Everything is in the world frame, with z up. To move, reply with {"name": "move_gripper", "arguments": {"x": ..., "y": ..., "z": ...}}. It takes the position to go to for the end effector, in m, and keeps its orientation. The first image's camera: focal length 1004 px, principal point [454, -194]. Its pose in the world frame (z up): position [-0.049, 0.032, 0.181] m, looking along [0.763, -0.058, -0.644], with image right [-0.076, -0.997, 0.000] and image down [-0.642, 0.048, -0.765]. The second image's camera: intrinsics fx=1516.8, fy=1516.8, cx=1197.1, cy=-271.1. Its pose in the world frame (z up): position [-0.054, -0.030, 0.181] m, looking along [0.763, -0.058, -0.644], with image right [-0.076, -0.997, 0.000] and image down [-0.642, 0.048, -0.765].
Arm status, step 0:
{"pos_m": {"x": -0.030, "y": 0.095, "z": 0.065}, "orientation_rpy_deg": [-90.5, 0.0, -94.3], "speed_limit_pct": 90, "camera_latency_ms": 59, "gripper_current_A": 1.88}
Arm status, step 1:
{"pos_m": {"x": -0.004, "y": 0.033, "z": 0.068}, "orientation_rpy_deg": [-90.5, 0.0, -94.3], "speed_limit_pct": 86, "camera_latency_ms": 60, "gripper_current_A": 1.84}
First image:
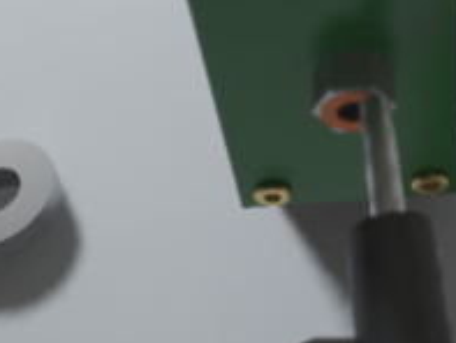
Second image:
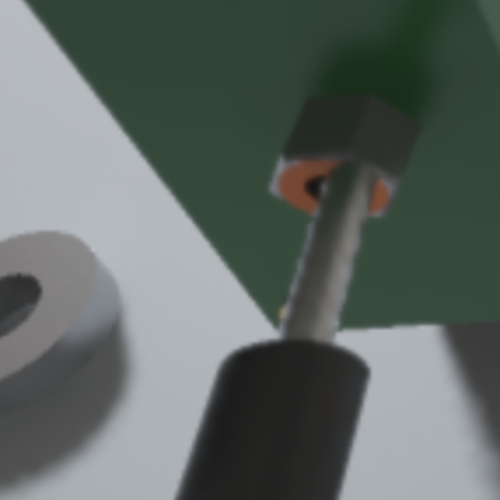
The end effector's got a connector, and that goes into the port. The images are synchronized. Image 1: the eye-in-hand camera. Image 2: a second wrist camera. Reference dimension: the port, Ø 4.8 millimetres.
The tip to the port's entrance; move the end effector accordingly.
{"name": "move_gripper", "arguments": {"x": -0.004, "y": 0.036, "z": 0.065}}
